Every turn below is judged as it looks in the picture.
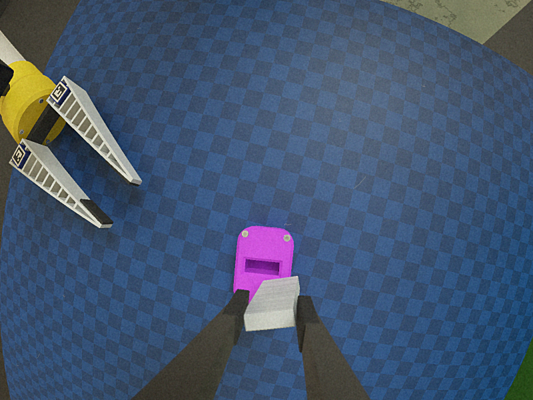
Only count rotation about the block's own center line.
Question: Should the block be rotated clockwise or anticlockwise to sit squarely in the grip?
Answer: Clockwise

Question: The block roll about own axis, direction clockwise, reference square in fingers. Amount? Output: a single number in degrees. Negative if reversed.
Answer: -15
